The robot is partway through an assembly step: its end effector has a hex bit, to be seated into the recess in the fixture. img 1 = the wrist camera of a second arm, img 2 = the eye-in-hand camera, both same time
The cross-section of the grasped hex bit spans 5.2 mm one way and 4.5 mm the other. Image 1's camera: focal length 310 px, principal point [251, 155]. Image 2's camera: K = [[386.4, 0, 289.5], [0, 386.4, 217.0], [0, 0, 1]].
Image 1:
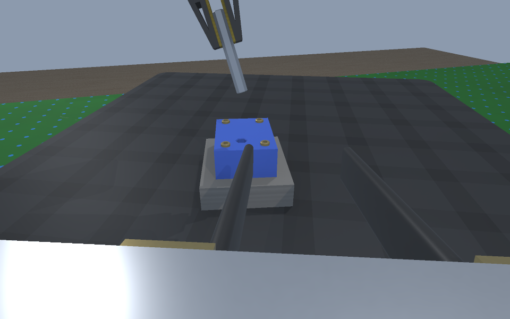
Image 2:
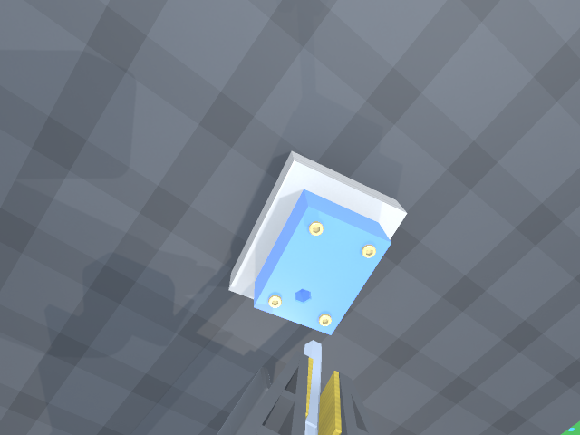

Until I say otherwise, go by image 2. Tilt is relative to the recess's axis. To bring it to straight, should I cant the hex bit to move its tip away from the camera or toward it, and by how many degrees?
Tip toward the camera, 19°

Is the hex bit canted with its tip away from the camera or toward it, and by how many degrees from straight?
Tip away from the camera, 19°

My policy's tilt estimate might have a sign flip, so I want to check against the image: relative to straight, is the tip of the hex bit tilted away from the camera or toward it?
The tip is tilted away from the camera.

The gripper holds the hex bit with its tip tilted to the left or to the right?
The tip is tilted to the right.

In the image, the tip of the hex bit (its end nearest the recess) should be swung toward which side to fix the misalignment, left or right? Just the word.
left

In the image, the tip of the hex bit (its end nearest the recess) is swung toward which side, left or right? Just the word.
right

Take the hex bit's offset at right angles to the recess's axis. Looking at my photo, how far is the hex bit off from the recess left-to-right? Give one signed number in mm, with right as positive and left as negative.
+0.9 mm

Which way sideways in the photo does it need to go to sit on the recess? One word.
left

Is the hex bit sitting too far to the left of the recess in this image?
No
